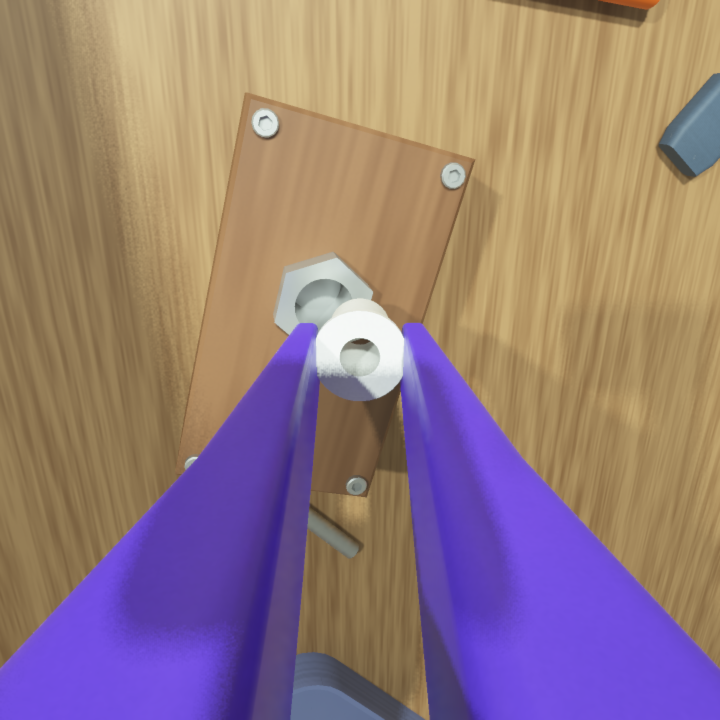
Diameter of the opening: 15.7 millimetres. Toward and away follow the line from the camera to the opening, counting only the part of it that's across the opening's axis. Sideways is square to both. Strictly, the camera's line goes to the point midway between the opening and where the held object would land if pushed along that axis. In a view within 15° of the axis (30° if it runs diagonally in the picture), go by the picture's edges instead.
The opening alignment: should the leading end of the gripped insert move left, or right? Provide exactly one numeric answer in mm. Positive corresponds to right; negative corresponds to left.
-6.1
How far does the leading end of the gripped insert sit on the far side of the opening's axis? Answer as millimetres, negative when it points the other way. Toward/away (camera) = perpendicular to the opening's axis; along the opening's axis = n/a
4.9
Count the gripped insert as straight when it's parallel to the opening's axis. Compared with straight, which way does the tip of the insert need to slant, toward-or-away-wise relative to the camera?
Toward the camera
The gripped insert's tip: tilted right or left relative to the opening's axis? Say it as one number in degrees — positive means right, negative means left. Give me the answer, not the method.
8
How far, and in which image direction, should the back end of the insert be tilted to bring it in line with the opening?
8° to the right
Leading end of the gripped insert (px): (359, 328)
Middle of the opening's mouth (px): (324, 307)
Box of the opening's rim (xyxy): [294, 278, 352, 334]
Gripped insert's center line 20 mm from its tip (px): (359, 352)
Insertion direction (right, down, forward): [-0.18, -0.39, 0.90]
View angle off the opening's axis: 20°
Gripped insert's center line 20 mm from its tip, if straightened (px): (376, 359)
